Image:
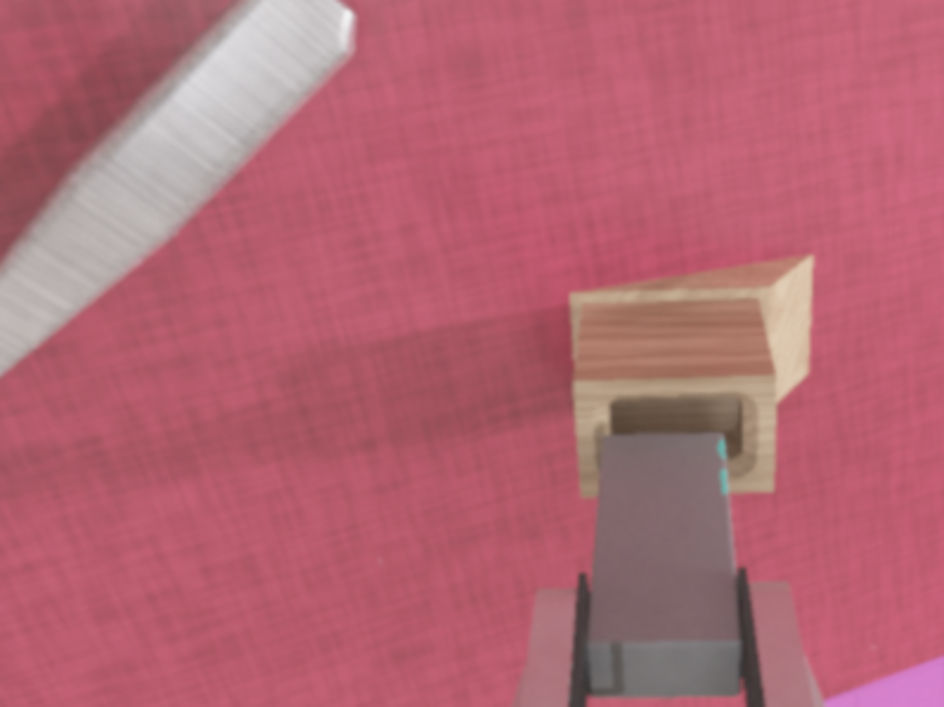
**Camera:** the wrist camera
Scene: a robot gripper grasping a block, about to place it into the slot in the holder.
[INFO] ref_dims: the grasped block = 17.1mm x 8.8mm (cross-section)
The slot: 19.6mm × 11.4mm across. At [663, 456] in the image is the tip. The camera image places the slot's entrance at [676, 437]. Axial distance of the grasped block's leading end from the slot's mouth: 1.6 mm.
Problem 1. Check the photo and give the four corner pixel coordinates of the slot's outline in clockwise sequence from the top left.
[606, 406], [744, 402], [744, 468], [609, 472]
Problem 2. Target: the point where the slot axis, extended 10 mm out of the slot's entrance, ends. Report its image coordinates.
[678, 484]
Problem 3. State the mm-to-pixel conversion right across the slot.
7.0
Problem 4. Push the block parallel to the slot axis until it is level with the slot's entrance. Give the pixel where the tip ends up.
[663, 449]
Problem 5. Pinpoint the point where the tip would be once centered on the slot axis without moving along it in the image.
[676, 445]
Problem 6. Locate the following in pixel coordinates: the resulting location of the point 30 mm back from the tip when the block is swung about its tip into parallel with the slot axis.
[669, 627]
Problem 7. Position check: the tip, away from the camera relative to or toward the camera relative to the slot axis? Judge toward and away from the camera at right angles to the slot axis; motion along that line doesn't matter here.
away
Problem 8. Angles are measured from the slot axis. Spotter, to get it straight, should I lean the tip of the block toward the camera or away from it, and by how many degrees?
Away from the camera, 2.4°
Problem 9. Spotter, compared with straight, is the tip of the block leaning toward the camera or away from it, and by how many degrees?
Toward the camera, 2.4°
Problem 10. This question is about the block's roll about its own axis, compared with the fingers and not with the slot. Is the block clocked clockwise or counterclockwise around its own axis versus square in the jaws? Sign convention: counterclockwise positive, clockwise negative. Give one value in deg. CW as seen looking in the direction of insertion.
0.0
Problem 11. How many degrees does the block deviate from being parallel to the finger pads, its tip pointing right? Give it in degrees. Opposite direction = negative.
1.2
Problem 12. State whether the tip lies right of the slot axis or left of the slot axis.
left
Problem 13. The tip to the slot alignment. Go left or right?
right
